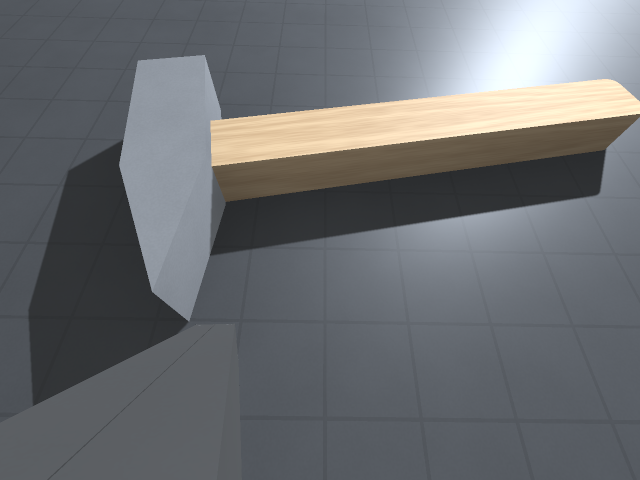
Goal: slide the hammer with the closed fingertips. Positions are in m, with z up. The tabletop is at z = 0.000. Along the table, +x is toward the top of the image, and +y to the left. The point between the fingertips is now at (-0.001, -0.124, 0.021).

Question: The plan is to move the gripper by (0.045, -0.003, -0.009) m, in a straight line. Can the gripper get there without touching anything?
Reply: Yes.

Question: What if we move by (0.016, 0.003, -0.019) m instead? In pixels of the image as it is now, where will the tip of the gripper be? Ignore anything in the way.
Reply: (230, 309)

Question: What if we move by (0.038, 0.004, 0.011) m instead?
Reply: (215, 213)
